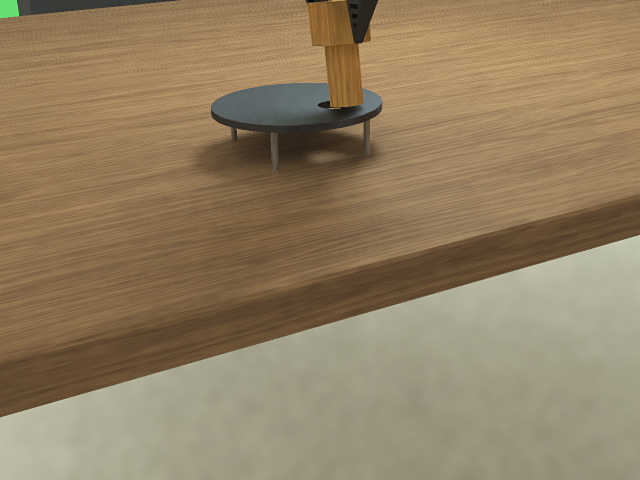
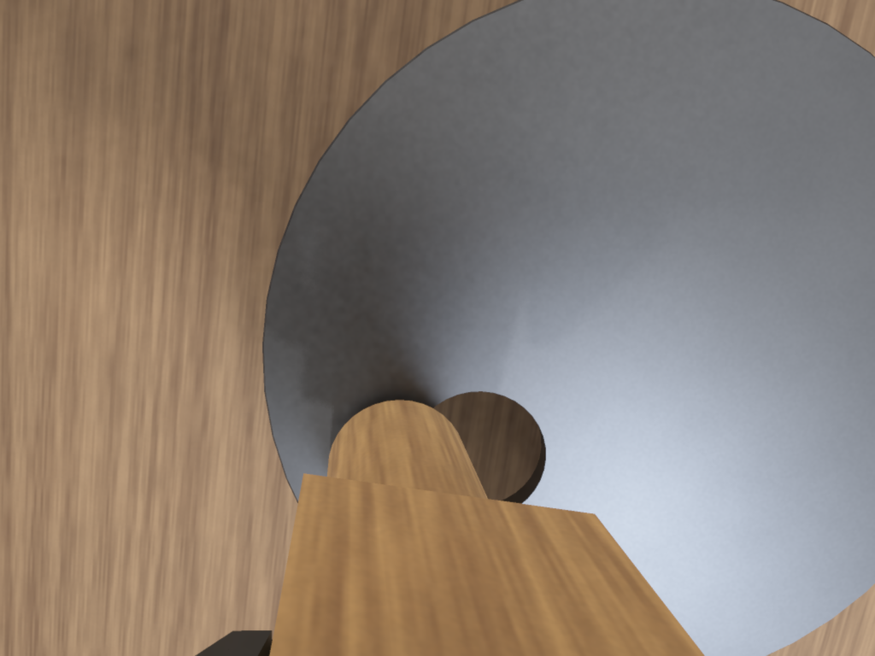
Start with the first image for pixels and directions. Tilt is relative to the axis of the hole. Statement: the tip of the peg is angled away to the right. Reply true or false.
true
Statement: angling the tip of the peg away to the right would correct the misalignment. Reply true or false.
false
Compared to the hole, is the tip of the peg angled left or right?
Right.
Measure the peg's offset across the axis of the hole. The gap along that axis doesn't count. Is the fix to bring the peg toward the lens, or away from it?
Away from the lens, 11.4 mm.
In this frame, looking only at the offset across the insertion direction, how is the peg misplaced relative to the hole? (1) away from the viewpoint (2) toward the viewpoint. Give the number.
2
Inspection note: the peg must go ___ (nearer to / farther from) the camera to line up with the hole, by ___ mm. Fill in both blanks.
Farther from, 11.4 mm
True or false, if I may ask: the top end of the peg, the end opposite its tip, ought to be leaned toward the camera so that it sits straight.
True
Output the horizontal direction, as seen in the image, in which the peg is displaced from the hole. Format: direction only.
right
